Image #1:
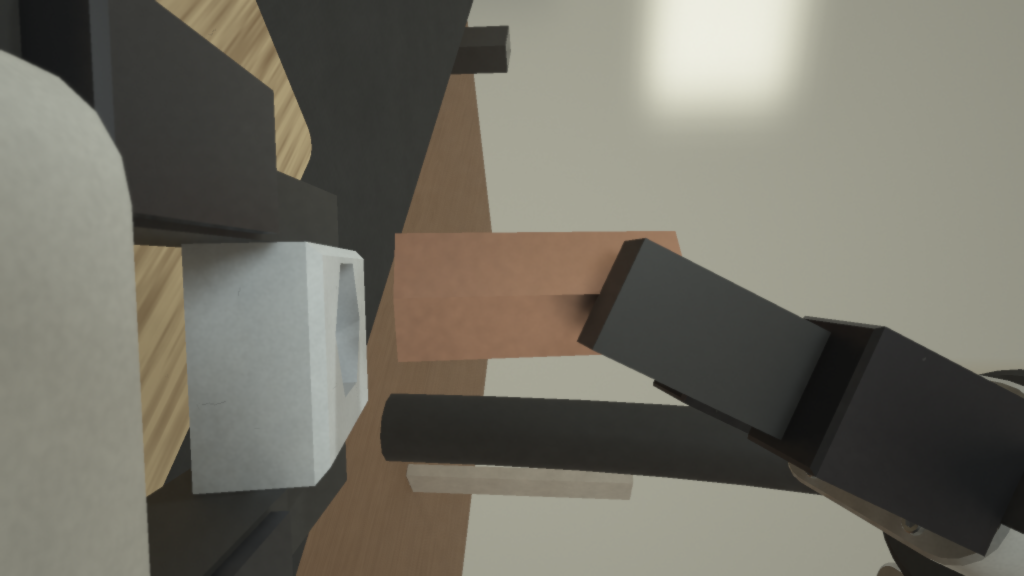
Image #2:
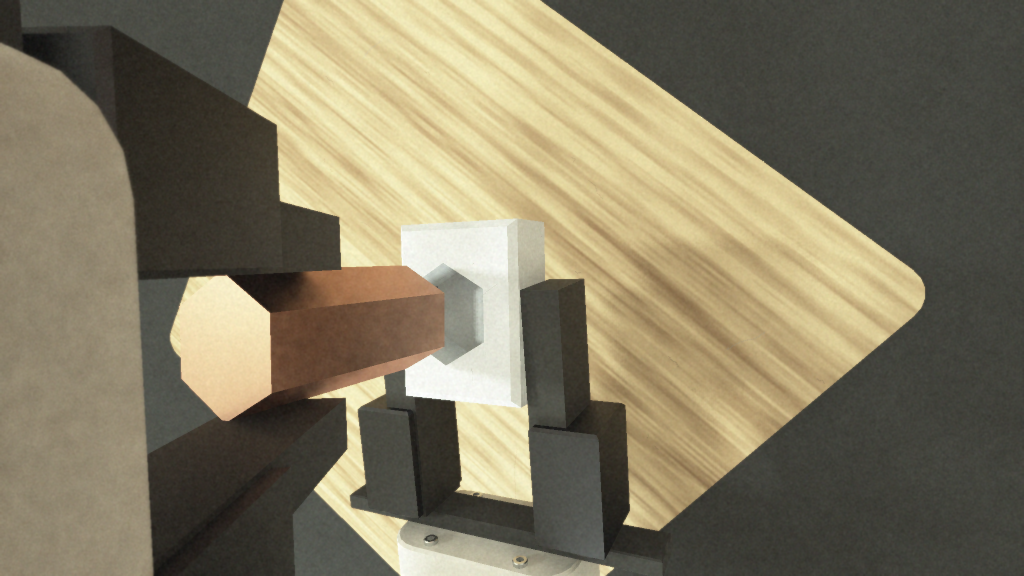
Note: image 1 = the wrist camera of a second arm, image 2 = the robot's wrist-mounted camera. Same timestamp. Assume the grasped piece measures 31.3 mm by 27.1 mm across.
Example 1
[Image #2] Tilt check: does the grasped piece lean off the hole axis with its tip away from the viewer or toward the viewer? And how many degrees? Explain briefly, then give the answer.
If it were straight, the grasped piece would be seen about 38° from end-on
It's seen about 37° from end-on
Its tail end leans 38 - 37 = 1° toward the viewer, so its tip points away from the viewer
Answer: 1 degree away
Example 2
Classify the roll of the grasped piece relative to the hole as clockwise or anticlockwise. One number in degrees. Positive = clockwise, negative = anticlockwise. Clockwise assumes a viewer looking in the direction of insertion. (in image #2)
+2
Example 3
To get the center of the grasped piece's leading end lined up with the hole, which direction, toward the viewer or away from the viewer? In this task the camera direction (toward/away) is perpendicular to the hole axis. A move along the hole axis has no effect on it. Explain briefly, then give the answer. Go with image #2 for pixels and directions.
Image #2: tip at (406,317), hole at (444,314)
Image #1: tip at (399,297), hole at (349,326)
Let g be the gap along the axis, d the offset away from image #2's camera, and s the offset downward in image #2
s ≈ -1.1 mm
In image #2 it looks 11.4 mm out along the axis: 0.56 g + 0.83 d = 11.4
In image #1 it looks 11.0 mm out along the axis: 0.99 g - 0.04 d - 0.15 s = 11.0
Solving: g = 11.2 mm, d = 6.2 mm
Answer: toward
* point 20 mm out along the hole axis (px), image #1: (439,323)
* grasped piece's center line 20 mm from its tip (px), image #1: (488,295)
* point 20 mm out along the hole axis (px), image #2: (405,321)
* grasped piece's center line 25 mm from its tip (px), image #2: (348,326)
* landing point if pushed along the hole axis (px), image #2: (427,313)
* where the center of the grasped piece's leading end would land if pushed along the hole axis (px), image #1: (348,298)
